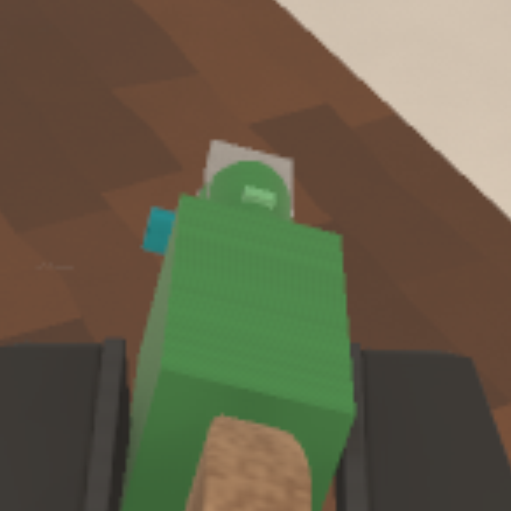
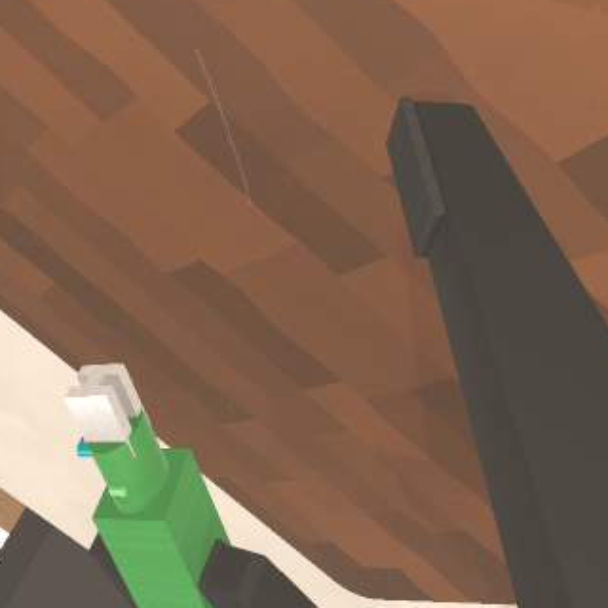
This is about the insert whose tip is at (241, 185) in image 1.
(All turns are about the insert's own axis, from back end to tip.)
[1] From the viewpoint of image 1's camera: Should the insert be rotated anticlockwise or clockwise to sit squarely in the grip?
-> anticlockwise
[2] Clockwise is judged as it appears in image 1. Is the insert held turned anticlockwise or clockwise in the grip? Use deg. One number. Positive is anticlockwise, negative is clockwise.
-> -14.2
